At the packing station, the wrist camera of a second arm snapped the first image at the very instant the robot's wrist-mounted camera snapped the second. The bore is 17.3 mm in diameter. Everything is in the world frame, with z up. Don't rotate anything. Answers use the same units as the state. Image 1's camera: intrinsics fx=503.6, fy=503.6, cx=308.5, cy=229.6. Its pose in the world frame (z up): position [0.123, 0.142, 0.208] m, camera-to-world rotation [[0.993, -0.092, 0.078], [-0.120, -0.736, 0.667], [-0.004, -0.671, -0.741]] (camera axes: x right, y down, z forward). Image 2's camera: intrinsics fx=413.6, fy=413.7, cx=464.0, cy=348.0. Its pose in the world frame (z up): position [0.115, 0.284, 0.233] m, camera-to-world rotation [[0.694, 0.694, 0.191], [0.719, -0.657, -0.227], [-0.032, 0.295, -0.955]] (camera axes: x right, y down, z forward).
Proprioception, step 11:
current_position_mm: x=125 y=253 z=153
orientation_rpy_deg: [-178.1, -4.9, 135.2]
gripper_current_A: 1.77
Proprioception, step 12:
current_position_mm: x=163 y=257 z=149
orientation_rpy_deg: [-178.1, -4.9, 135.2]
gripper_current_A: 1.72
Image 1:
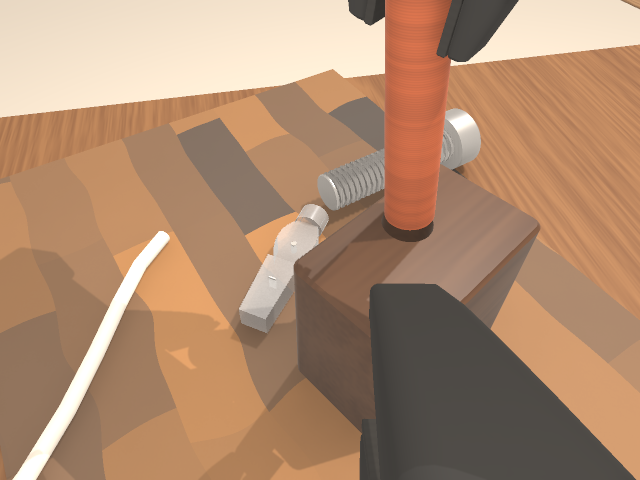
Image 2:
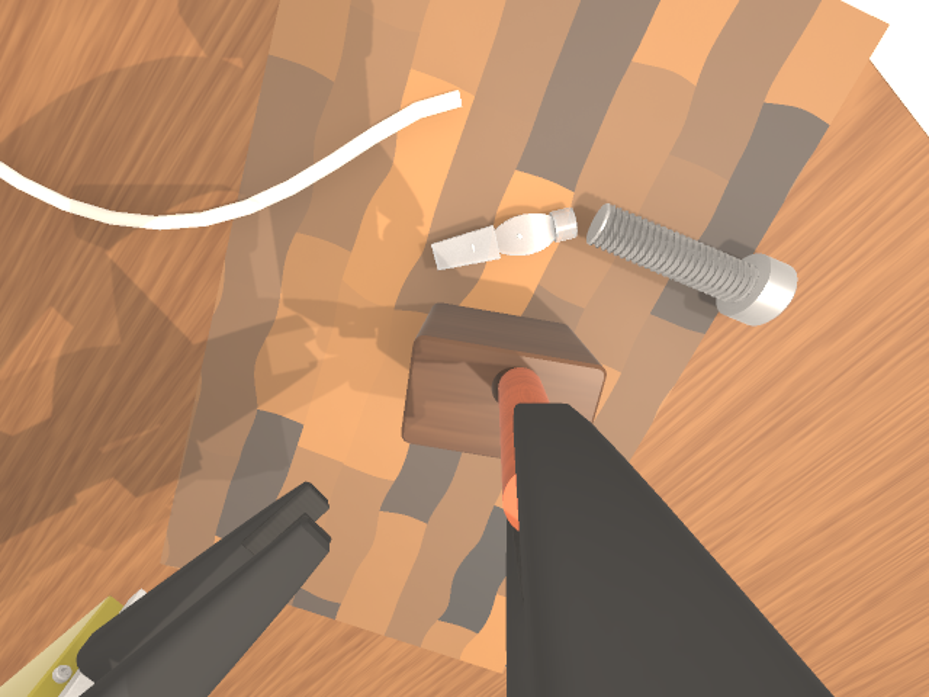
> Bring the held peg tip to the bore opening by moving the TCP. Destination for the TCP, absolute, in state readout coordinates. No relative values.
x=162 y=255 z=146

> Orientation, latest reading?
[-178.1, -4.9, 135.2]
